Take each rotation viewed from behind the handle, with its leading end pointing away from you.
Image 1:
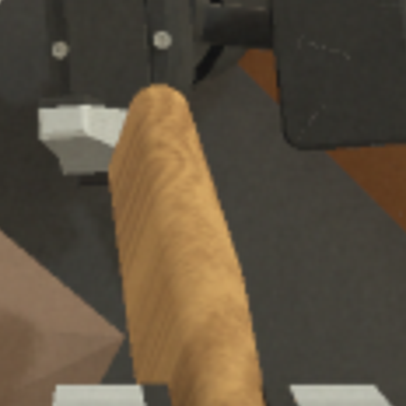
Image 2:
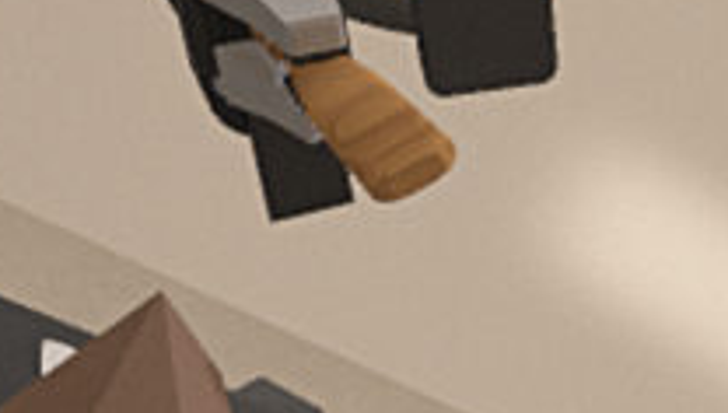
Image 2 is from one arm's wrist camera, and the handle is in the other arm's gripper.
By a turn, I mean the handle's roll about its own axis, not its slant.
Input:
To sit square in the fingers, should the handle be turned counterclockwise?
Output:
yes
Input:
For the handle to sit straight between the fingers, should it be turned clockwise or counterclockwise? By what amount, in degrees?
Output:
17° counterclockwise
